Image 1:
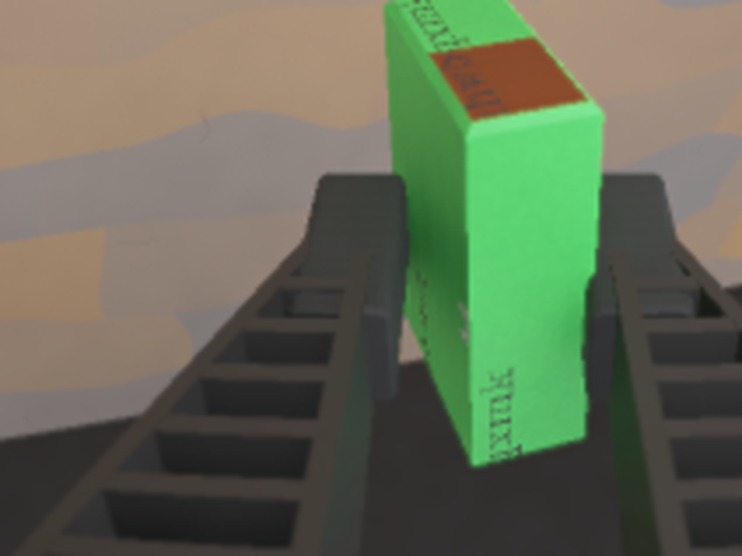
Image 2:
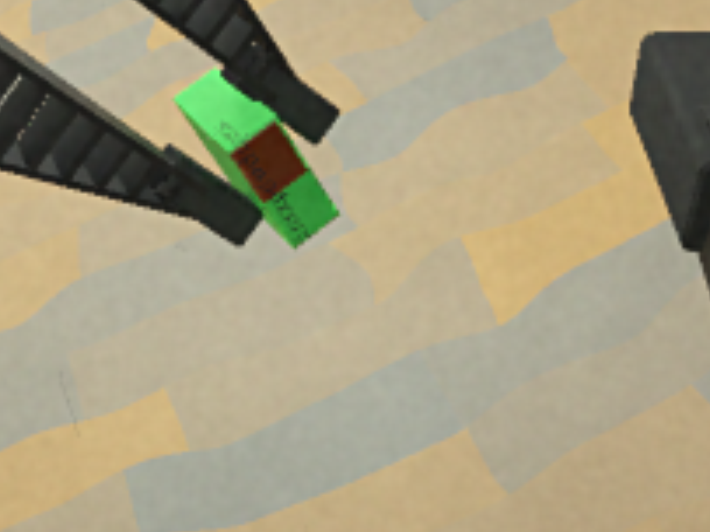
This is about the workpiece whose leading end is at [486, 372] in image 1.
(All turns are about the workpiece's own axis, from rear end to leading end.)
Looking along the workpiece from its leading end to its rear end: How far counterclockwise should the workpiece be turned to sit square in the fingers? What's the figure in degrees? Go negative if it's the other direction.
19.0

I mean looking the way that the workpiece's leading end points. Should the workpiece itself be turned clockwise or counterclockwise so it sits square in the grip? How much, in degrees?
clockwise, 19.0 degrees
